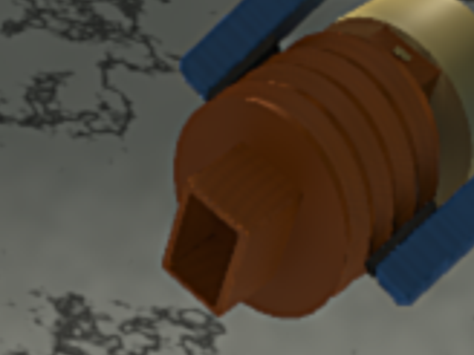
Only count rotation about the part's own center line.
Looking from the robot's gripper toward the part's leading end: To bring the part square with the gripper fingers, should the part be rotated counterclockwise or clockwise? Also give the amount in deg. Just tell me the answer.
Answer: 9° counterclockwise
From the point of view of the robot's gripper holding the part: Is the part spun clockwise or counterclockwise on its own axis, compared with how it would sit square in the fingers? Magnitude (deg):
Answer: 9° clockwise
